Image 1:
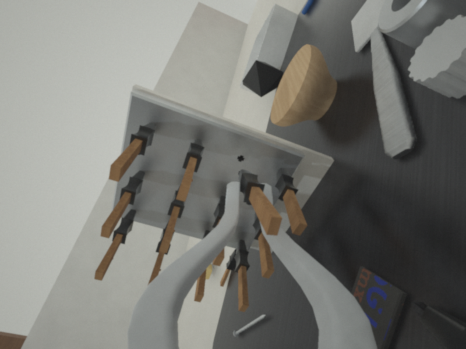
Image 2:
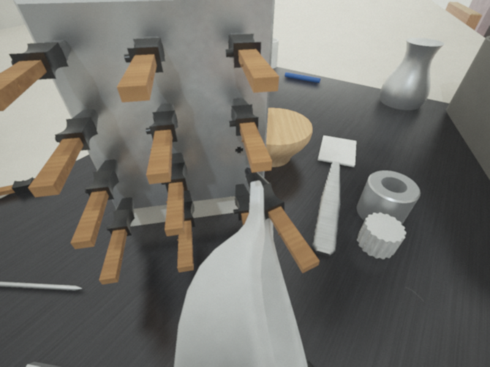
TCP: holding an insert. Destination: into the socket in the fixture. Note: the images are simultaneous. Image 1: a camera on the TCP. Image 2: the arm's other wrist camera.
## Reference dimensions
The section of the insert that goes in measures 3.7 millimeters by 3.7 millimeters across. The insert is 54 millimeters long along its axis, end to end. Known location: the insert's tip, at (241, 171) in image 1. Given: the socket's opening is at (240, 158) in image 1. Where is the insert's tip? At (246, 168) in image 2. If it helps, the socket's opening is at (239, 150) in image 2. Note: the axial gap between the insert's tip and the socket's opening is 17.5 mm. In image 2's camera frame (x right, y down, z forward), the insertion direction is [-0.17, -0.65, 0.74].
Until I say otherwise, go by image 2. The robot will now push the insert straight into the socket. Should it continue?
Not yet. Tilt the insert's tail end 13 degrees left and 8 degrees towards the camera, pivoting on its leading end. Roll it 9 degrees clockwise, as seen from its tail end. Shift the insert 1 mm left. Then guide it straight in.
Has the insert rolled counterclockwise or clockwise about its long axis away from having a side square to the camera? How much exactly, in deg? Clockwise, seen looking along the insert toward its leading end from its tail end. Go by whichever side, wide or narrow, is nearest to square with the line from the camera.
Hard to tell from this view: probably between 36 degrees clockwise and 6 degrees counterclockwise. I'd look again from closer, or from another side.
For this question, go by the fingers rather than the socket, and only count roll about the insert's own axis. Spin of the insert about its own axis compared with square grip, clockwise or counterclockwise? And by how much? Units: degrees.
Unclear from this view: somewhere between 39 degrees clockwise and 0 degrees. A closer look or another angle would help.
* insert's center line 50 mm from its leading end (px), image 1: (270, 219)
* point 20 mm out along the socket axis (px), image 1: (241, 176)
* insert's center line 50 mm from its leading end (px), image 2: (304, 256)
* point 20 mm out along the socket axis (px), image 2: (245, 173)
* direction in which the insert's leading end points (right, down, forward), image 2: [-0.41, -0.67, 0.63]
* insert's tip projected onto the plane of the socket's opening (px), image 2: (240, 148)
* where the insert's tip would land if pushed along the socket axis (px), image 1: (240, 156)
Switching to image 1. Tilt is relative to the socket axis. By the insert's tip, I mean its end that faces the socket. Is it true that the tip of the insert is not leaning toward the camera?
Yes
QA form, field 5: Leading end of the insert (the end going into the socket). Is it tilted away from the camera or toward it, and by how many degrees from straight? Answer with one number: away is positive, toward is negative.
11°
